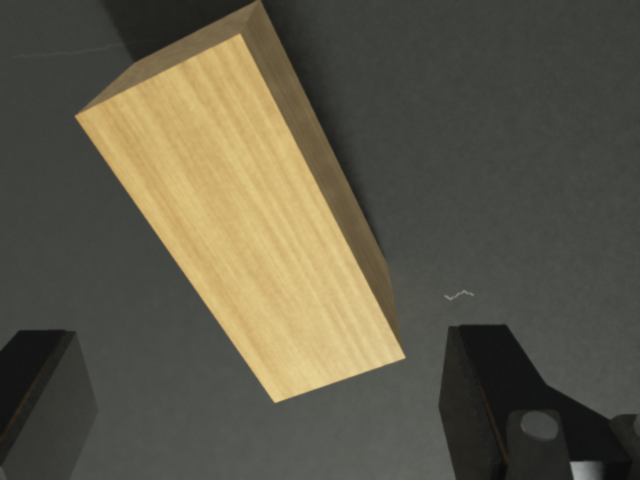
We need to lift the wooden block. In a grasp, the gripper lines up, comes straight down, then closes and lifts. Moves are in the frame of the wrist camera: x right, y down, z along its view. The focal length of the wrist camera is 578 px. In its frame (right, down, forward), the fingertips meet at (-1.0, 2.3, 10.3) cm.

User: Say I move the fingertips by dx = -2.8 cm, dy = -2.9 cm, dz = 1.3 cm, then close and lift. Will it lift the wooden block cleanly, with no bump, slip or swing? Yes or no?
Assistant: No
